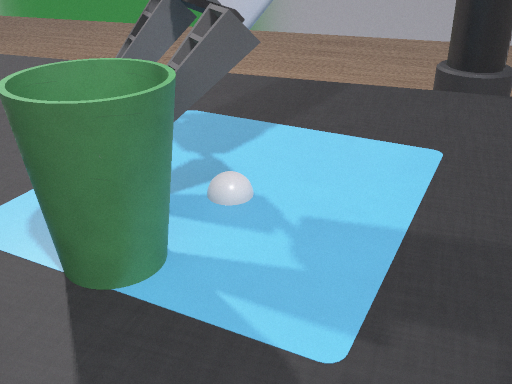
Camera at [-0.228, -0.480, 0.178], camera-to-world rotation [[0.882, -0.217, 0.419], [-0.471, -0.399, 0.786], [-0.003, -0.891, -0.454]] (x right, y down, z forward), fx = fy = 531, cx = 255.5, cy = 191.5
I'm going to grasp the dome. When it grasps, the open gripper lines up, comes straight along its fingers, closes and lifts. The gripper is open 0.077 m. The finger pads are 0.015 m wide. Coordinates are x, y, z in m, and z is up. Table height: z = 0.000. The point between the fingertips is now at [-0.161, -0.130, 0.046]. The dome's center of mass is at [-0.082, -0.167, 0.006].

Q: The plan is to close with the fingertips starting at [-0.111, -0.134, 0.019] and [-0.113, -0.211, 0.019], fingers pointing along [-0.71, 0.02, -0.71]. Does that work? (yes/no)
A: no
